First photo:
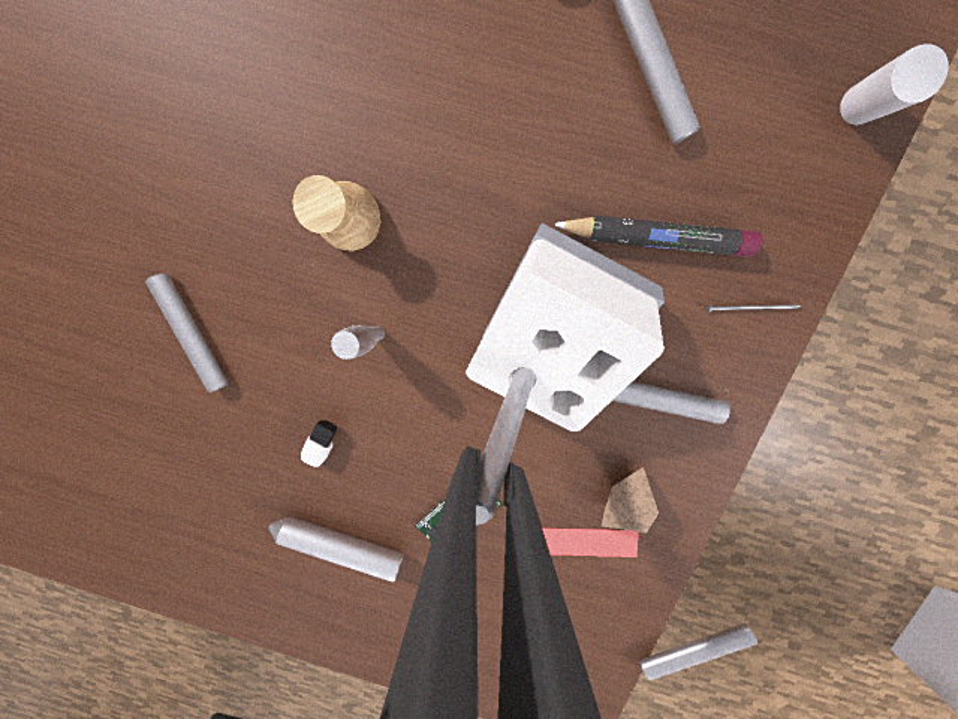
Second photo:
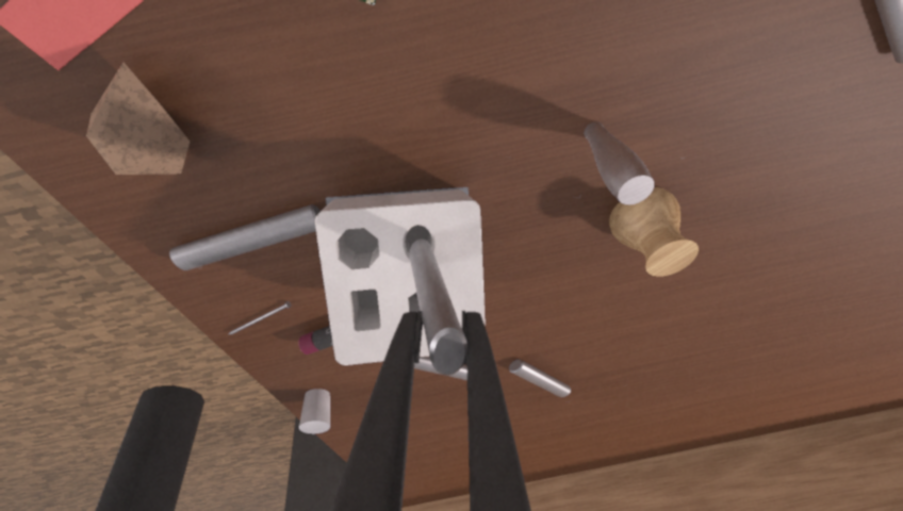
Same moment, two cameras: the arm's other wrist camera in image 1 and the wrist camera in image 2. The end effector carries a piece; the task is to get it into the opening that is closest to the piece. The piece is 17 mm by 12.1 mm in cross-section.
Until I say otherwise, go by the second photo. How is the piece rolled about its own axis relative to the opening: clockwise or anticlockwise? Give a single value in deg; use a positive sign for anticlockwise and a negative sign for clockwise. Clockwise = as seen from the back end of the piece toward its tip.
-3

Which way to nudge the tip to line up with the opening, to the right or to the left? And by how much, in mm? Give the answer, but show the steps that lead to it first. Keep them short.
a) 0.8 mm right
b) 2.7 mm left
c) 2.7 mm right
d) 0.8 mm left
Tip at (421, 254), opening at (419, 243)
Gap along the axis ≈ 2.3 mm
Pushed straight in, it lands at (420, 253)
Its miss has a component of 1.6 px to the right
Scale that way ≈ 1.95 px/mm
Offset = 1.6 / 1.95 = 0.8 mm
=> d

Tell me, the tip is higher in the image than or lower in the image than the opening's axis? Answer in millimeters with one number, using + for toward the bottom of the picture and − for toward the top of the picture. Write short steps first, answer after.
Tip at (421, 254), opening at (419, 243)
Gap along the axis ≈ 2.3 mm
Pushed straight in, it lands at (420, 253)
Its miss has a component of 9.3 px toward the bottom of the picture
Scale that way ≈ 1.89 px/mm
Offset = 9.3 / 1.89 = 4.9 mm
=> +4.9

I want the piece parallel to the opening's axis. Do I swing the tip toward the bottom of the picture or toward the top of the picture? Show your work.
Tip at (421, 254)
50 mm back along its center line: (432, 295)
If it were straight, that would be at (427, 287)
The difference has a component of 8.7 px toward the bottom of the picture
At about 2.35 px/mm, that's 8.7 / 2.35 = 3.7 mm
Its back end leans asin(3.7 / 50) = 4° that way, so its tip points toward the top of the picture
=> down

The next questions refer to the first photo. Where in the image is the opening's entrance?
(521, 380)

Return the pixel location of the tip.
(524, 377)

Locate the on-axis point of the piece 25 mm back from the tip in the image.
(514, 404)

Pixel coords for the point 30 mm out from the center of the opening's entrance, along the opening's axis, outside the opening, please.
(510, 415)

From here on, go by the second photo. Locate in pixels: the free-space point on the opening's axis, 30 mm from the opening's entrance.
(422, 259)

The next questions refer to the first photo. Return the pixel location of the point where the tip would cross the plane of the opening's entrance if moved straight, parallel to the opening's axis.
(524, 374)
